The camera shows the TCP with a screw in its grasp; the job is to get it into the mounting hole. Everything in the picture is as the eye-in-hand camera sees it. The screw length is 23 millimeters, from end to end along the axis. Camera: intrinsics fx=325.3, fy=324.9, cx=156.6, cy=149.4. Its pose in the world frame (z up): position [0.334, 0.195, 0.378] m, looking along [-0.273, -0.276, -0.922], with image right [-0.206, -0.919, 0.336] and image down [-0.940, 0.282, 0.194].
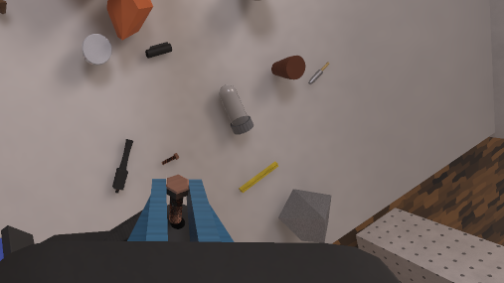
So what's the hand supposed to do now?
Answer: Move the screw 0.0011 m right. Then slide it straight in.
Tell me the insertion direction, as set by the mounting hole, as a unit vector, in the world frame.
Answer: [-0.86, 0.00, -0.52]
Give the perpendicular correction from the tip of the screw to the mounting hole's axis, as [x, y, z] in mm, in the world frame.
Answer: [-0.5, -0.7, 0.8]
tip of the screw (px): (175, 219)
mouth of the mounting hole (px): (177, 222)
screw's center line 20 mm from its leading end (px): (177, 187)
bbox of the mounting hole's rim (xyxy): [169, 216, 185, 229]
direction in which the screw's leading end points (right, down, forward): [0.00, 0.70, 0.71]
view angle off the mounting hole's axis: 32.3 degrees
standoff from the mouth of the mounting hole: 0.0016 m
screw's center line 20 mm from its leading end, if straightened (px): (177, 187)
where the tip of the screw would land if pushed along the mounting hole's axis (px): (174, 221)
